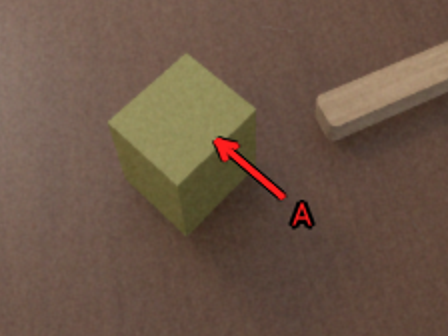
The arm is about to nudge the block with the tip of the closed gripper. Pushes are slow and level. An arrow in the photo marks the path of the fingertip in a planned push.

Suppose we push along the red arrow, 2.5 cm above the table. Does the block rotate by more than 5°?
Yes.
